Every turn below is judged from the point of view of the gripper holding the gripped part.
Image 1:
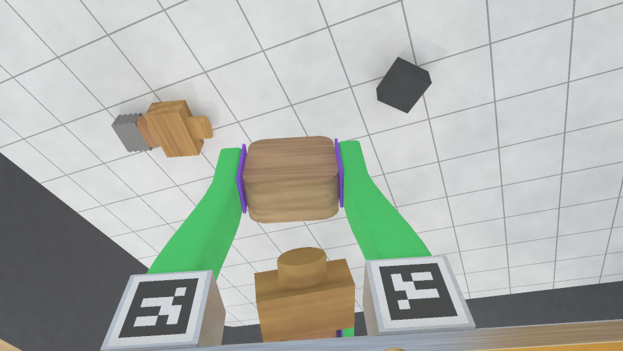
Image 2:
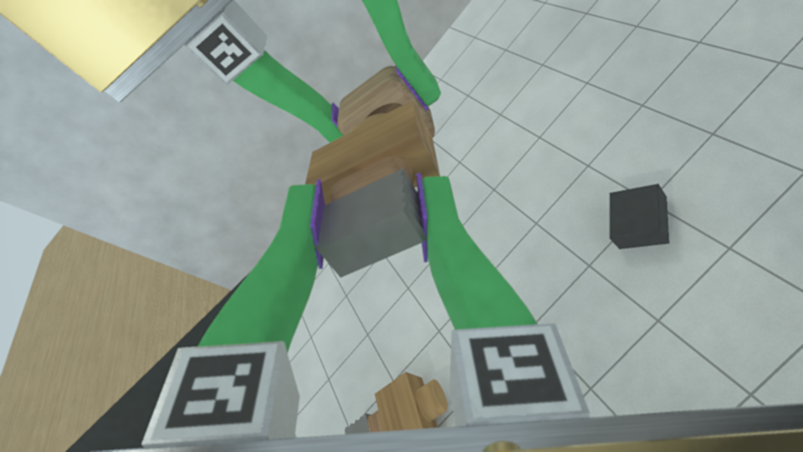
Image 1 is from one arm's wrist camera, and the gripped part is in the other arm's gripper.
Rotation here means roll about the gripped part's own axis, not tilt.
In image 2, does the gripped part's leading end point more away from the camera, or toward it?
away
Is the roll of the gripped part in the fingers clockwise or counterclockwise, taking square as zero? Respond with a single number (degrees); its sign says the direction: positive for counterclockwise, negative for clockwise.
25
